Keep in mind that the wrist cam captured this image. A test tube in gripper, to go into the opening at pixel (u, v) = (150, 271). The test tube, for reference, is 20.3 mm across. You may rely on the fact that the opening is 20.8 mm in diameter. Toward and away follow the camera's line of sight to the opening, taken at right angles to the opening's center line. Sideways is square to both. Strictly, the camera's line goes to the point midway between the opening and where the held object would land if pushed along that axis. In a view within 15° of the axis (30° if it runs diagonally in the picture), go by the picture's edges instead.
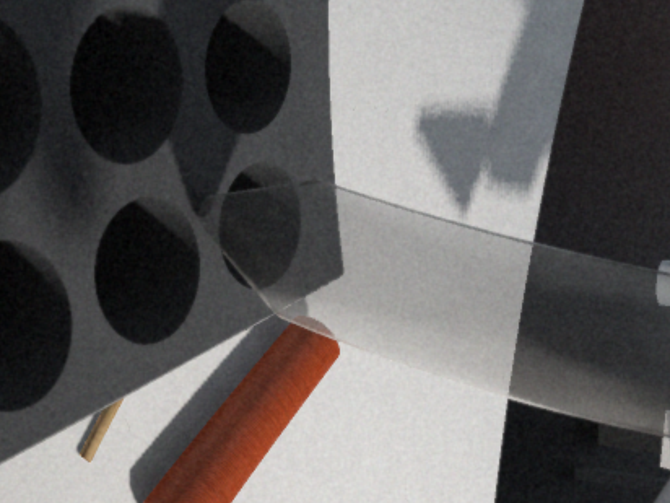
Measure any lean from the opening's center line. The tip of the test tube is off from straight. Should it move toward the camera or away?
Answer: away
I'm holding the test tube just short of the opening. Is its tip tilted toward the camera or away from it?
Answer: Toward the camera.
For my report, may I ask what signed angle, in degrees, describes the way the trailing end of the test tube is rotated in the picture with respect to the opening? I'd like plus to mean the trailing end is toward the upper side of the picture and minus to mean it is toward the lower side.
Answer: -5°
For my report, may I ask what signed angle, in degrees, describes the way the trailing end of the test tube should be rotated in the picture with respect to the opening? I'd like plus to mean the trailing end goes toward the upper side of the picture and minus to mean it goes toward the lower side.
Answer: +5°
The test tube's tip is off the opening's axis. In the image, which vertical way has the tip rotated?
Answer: Up
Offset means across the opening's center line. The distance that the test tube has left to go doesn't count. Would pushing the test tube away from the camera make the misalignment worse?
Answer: Yes
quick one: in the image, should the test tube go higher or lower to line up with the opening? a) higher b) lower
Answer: b
